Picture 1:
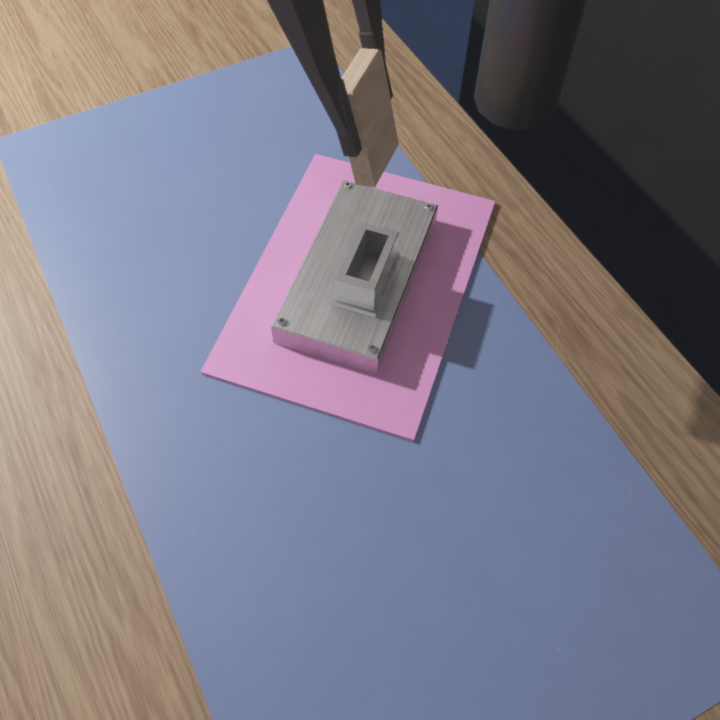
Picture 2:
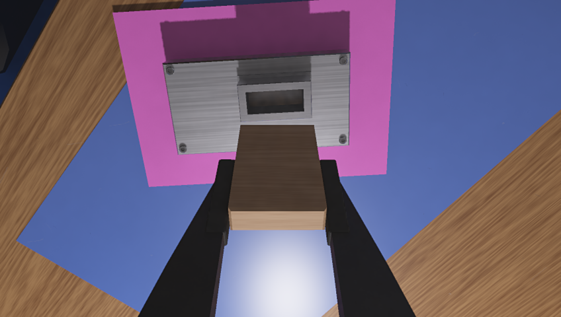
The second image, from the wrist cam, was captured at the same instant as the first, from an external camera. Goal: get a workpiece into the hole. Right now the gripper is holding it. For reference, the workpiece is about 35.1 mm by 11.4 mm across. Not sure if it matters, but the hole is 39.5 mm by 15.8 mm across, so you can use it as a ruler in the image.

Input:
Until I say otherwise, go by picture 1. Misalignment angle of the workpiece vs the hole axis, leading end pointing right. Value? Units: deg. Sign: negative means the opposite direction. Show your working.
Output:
Leading end at (377, 165)
50 mm back along its center line: (360, 86)
If it were straight, that would be at (381, 90)
The difference has a component of 21.5 px left
At about 2.04 px/mm, that's 21.5 / 2.04 = 10.5 mm
Its back end leans asin(10.5 / 50) = 12° that way, so its leading end points right
Final answer: 12

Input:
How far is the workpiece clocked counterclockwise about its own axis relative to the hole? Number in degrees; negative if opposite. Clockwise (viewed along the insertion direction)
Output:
-4

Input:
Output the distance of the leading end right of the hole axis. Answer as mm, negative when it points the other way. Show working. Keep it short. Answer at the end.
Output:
Leading end at (377, 165), hole at (367, 254)
Gap along the axis ≈ 80.8 mm
Pushed straight in, it lands at (373, 258)
Its miss has a component of 5.8 px right
Scale that way ≈ 1.57 px/mm
Offset = 5.8 / 1.57 = 3.7 mm
Final answer: 3.7

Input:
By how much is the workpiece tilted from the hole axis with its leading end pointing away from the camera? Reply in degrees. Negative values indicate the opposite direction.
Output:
-4

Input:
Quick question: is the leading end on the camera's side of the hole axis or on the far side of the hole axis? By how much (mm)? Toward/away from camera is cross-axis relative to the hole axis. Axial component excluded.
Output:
camera's side, 3.0 mm
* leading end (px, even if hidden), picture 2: (277, 133)
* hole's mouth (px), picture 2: (275, 102)
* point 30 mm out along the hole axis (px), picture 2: (274, 114)
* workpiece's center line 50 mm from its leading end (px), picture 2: (277, 202)
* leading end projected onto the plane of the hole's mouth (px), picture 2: (277, 95)

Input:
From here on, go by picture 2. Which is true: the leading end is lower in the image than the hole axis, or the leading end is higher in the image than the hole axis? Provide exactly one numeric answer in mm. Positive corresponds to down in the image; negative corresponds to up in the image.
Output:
-4.5

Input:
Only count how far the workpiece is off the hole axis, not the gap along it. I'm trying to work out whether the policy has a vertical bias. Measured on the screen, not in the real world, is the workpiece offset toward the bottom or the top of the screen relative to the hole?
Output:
Top
